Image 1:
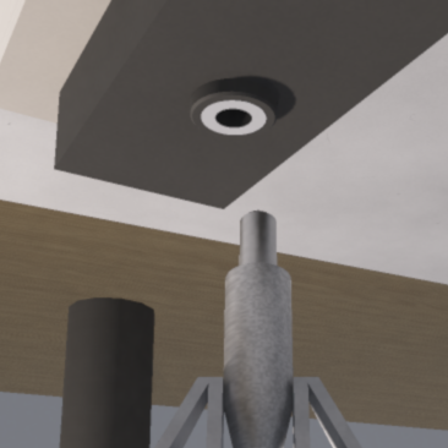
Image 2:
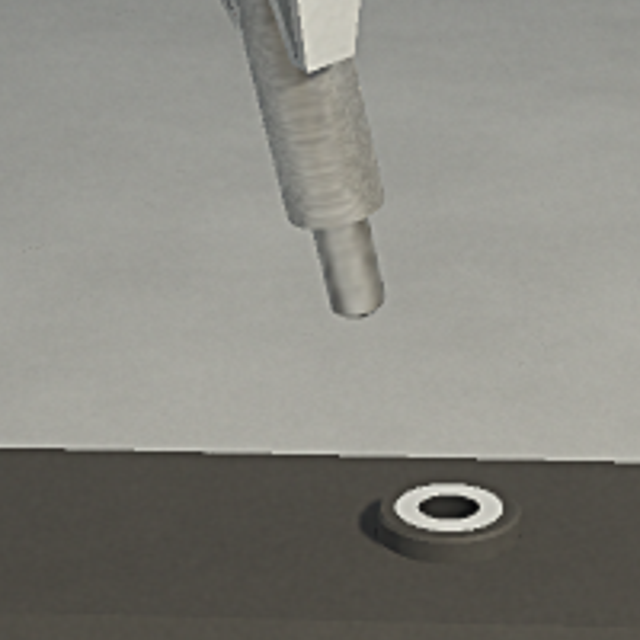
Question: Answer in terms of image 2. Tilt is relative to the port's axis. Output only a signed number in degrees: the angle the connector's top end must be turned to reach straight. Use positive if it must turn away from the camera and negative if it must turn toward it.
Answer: 5.3

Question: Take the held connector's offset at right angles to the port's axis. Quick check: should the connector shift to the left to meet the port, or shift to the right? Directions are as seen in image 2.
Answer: It should shift to the right.

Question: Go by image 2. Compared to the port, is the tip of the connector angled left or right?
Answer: Right.

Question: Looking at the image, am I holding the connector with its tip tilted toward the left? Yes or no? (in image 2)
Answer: No

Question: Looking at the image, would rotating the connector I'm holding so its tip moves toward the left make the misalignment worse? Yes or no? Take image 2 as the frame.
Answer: No
